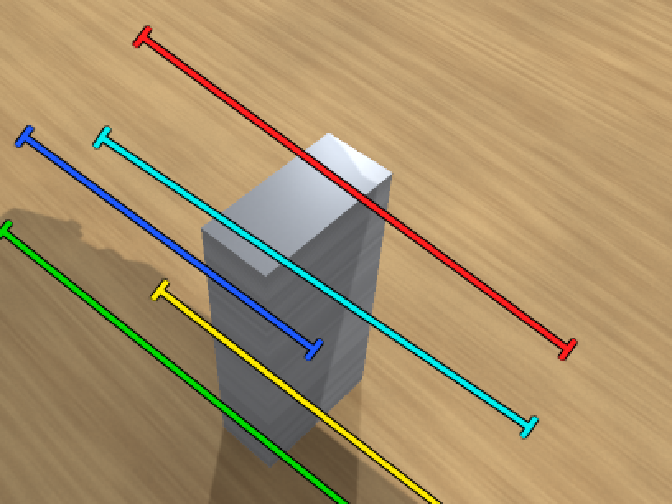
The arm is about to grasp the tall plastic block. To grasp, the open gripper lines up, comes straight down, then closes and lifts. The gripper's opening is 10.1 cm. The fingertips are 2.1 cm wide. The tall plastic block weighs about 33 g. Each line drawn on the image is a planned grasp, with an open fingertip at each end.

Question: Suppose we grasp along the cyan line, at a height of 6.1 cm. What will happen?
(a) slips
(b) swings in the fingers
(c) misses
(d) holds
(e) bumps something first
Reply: d
